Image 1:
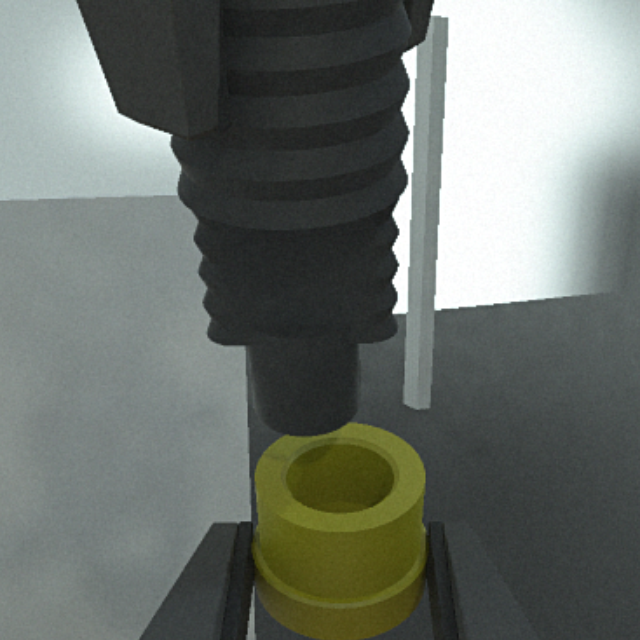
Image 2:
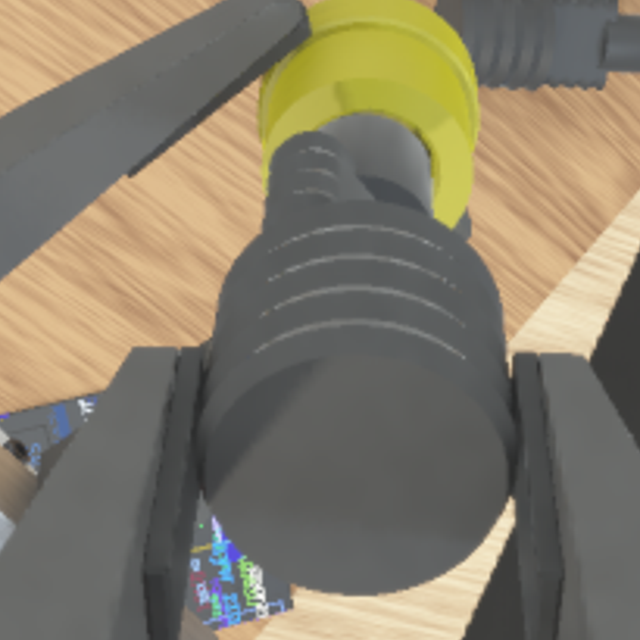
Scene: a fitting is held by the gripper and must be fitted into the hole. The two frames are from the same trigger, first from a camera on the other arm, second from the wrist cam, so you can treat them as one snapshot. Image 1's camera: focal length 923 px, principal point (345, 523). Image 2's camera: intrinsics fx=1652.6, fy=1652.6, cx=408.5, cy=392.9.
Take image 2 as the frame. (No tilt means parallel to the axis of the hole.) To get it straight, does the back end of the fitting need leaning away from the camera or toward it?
Away from the camera
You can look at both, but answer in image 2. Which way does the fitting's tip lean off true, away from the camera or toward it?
Away
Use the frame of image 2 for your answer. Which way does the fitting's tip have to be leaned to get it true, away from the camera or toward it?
Toward
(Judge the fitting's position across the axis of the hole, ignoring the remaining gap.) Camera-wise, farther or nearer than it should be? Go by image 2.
Nearer
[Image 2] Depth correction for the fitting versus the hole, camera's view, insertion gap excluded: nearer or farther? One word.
farther
